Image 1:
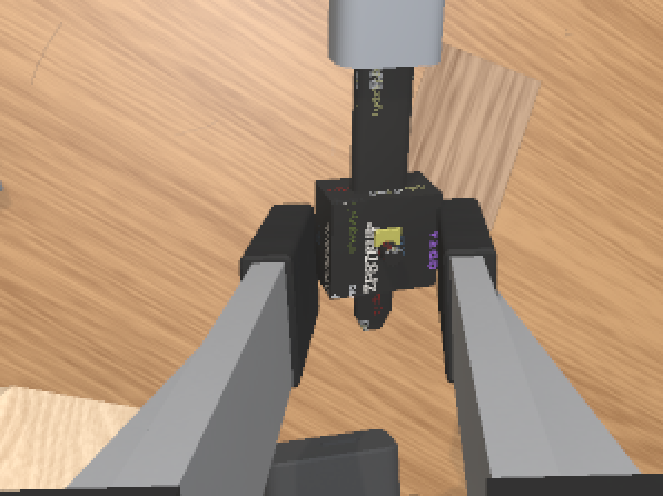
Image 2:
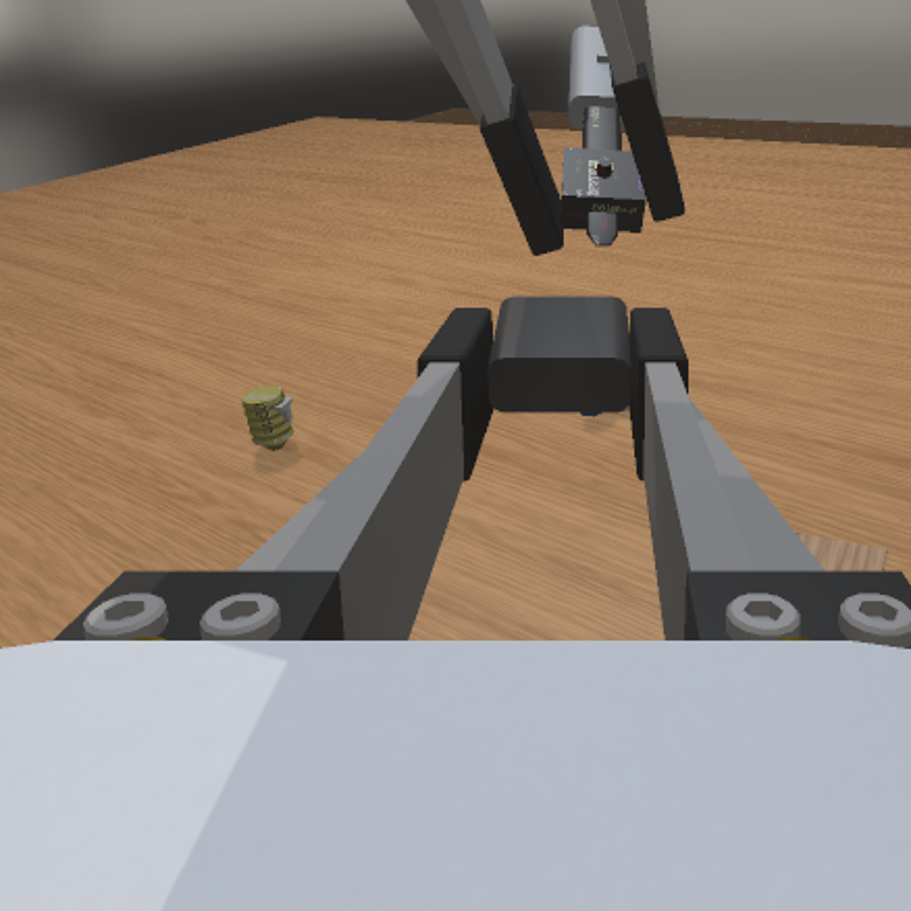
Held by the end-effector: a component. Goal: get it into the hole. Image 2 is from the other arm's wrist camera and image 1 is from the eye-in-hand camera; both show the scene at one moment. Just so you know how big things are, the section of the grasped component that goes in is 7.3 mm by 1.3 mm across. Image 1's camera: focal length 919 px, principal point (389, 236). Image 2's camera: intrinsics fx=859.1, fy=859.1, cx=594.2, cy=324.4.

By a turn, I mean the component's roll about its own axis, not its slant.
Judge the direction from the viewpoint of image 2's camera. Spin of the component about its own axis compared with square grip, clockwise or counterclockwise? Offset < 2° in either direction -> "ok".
Clockwise
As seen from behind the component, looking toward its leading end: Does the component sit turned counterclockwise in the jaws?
Yes
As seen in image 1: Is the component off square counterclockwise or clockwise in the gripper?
Counterclockwise
